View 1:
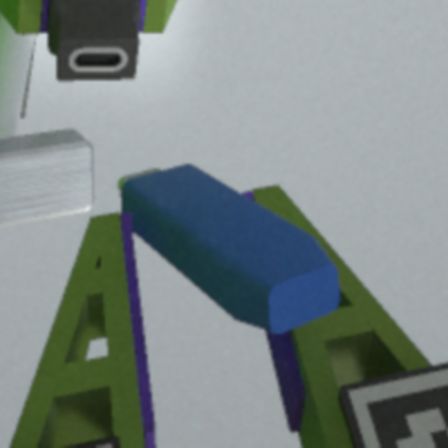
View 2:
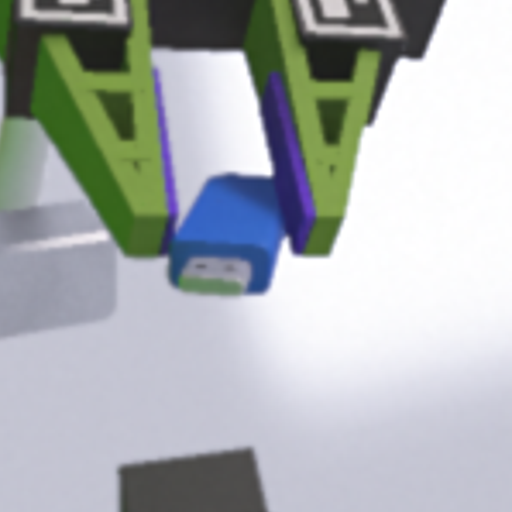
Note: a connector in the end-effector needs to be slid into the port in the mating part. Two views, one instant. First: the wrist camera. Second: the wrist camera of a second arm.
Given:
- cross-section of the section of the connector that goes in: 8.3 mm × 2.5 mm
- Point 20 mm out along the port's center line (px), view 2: x=163, y=345
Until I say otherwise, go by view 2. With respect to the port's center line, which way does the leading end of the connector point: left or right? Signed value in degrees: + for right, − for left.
-13.2
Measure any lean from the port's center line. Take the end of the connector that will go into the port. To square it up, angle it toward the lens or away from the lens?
Away from the lens
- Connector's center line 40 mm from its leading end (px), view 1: x=280, y=280
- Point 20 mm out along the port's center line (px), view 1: x=107, y=136
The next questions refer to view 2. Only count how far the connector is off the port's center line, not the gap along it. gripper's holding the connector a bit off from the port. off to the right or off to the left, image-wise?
to the right
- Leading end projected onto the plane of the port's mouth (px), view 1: x=126, y=95
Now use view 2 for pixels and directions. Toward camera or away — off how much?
7.2 mm toward the camera.
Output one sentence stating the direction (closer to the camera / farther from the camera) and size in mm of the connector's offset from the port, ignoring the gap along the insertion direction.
The connector is 7.2 mm closer to the camera.
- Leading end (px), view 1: x=139, y=179
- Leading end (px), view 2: x=211, y=286
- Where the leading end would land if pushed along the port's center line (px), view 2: x=242, y=425
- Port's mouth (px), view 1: x=98, y=59
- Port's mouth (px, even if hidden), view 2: x=186, y=484
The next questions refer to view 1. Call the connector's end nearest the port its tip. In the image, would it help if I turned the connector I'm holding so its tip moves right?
Yes
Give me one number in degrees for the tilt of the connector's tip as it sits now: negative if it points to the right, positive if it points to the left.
+21.7°
